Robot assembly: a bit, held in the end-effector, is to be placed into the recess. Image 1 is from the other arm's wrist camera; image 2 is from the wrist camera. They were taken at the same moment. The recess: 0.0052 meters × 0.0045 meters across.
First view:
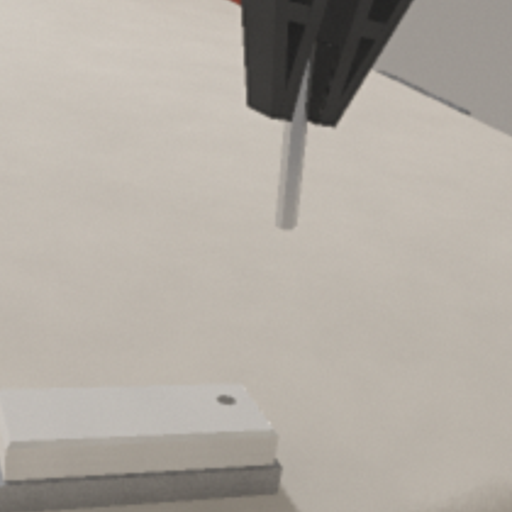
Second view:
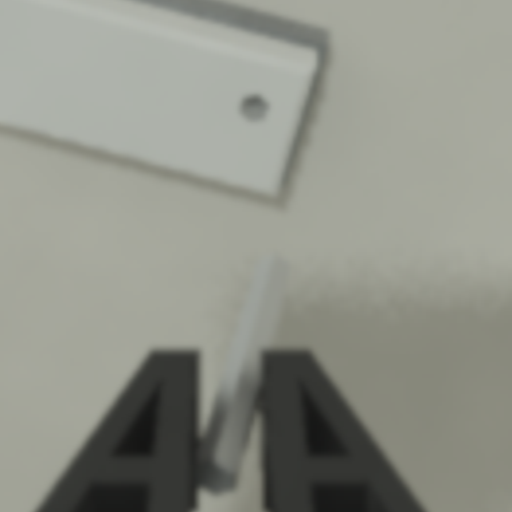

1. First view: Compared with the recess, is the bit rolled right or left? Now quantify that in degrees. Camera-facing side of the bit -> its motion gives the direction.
Can't tell exactly from this view: somewhere between 4 degrees right and 37 degrees right. A closer look or another angle would help.
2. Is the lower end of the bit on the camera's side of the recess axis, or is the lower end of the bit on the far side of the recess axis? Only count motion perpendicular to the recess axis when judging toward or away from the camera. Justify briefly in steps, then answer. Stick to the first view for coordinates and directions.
The first view: tip at [285, 227], recess at [226, 400]
The second view: tip at [274, 269], recess at [254, 108]
Let g be the gap along the axis, d the offset away from the first view's camera, and s the offset to the right in the first view
s ≈ 6.4 mm
In the first view it looks 38.9 mm out along the axis: 0.88 g + 0.47 d - 0.01 s = 38.9
In the second view it looks 19.6 mm out along the axis: 0.4 g - 0.79 d + 0.46 s = 19.6
Solving: g = 43.7 mm, d = 1.1 mm
=> far side
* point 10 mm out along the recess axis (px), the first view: [232, 362]
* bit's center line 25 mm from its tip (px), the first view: [297, 109]
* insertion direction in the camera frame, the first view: [-0.17, 0.87, 0.46]
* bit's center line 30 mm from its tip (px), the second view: [232, 417]
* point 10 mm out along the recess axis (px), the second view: [249, 134]
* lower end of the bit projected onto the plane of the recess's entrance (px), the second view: [288, 127]
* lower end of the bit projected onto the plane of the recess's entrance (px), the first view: [253, 402]
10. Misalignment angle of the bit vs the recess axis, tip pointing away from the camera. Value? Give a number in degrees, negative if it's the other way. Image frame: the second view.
1
